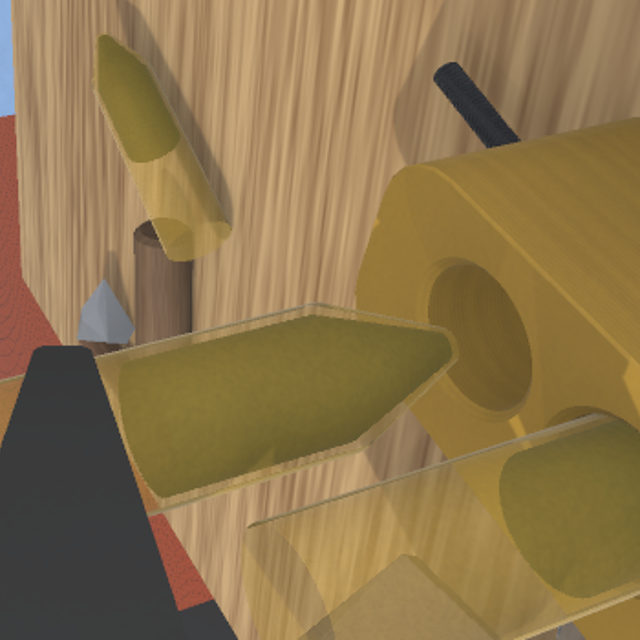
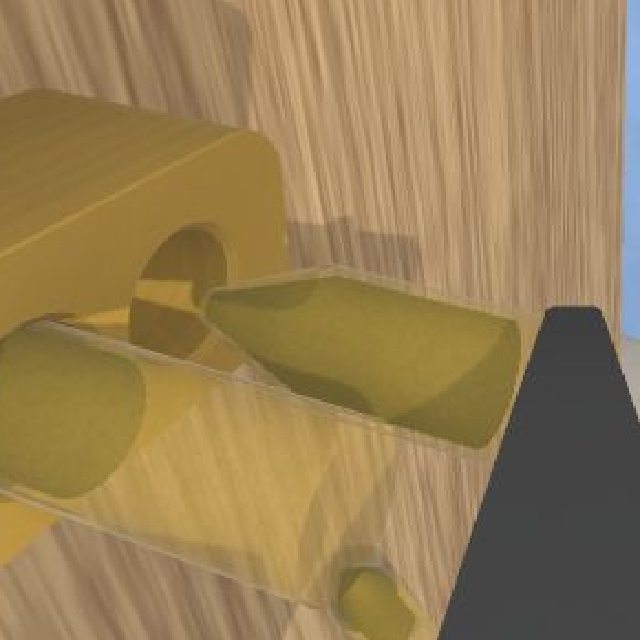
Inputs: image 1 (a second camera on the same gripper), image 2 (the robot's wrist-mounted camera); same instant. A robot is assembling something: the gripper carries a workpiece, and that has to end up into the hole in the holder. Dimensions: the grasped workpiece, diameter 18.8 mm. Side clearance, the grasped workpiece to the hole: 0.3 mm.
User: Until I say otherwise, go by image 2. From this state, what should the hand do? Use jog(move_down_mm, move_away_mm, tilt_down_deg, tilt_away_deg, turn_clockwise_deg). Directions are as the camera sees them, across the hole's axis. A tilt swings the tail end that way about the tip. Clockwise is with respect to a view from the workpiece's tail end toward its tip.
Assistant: jog(0.0, 0.0, 0, 0, 0)
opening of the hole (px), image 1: [469, 339]
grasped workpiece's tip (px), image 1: [446, 345]
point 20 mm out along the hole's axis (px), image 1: [336, 376]
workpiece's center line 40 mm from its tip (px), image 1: [162, 423]
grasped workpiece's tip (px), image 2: [209, 305]
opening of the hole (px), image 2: [188, 299]
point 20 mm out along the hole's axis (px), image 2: [314, 333]
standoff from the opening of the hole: 3.5 mm
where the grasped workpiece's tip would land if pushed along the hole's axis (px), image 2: [188, 299]
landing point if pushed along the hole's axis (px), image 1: [469, 339]

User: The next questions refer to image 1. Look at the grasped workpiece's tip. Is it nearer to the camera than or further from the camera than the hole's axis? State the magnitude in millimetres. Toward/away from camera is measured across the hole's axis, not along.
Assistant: 0.0 mm
